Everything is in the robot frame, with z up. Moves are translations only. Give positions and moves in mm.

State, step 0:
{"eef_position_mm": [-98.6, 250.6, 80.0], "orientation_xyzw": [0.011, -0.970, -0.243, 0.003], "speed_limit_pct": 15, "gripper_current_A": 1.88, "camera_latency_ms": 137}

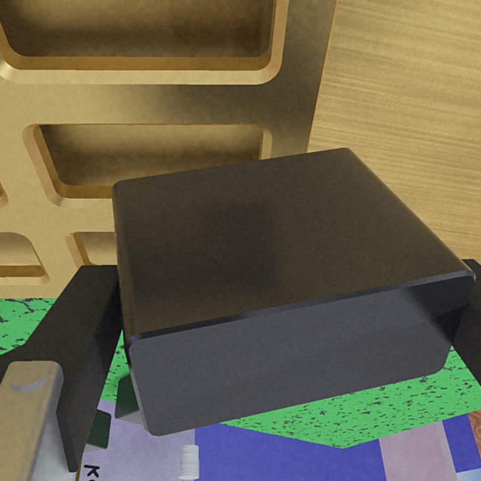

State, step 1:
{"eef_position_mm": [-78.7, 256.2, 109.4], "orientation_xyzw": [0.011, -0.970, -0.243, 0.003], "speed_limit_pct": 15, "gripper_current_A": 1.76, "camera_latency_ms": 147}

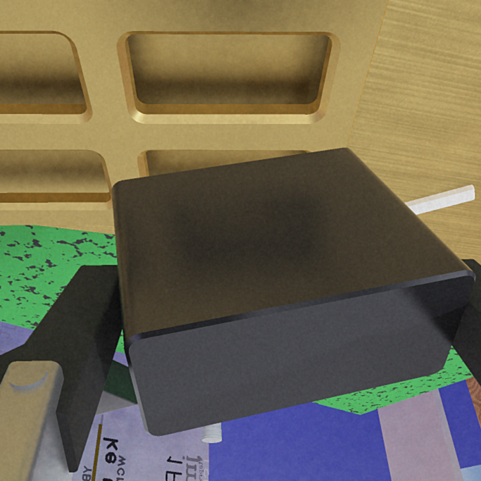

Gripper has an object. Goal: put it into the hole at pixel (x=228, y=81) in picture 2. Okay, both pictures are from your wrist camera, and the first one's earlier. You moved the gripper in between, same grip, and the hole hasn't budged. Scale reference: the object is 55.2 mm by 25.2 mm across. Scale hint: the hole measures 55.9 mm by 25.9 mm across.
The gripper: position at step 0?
[-98.6, 250.6, 80.0]

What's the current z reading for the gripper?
109.4 mm
